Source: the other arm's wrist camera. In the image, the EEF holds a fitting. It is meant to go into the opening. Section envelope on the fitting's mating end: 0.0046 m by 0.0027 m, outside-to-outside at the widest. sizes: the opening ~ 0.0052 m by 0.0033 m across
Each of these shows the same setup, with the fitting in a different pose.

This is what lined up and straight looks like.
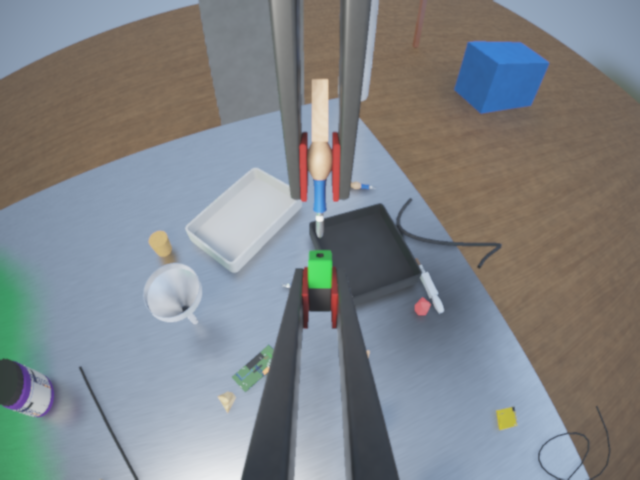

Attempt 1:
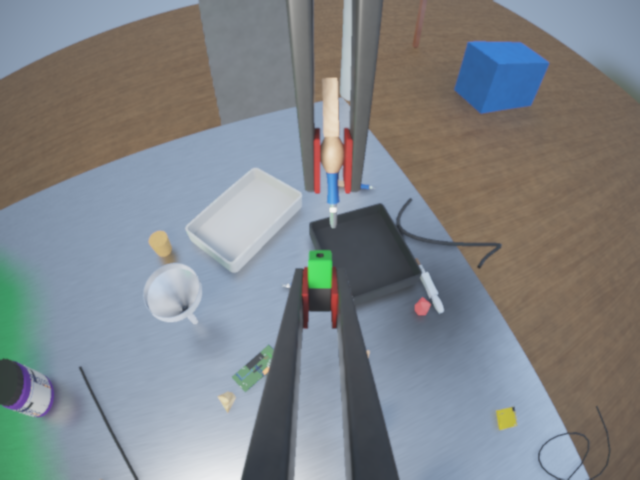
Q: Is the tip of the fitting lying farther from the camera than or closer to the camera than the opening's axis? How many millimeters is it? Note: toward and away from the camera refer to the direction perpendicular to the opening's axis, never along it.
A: Farther, 7.8 mm
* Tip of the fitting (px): [333, 227]
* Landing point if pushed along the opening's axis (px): [333, 248]
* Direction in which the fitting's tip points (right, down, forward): [0.03, 0.94, 0.35]
